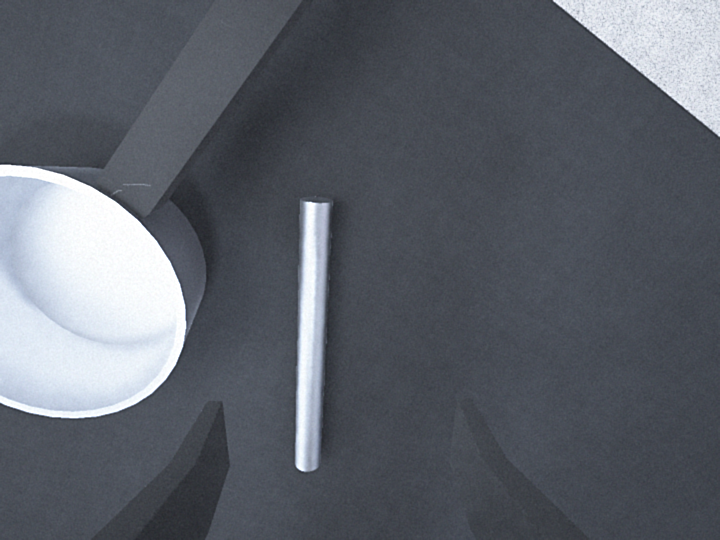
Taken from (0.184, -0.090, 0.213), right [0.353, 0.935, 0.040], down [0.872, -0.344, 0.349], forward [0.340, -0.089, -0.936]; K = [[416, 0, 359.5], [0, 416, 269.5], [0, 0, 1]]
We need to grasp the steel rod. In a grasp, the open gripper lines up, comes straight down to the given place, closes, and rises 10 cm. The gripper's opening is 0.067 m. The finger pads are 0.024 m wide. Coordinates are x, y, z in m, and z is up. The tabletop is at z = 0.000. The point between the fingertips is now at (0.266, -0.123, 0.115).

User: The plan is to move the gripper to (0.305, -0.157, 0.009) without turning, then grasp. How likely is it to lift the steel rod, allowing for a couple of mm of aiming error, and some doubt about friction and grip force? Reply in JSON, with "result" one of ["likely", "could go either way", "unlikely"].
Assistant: {"result": "could go either way"}

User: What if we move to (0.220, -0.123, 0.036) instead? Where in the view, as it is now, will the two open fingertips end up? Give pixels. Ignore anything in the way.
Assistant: (224, 225) and (379, 226)

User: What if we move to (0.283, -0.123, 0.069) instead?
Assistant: (274, 385) and (437, 384)

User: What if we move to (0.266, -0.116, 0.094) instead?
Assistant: (260, 384) and (457, 382)
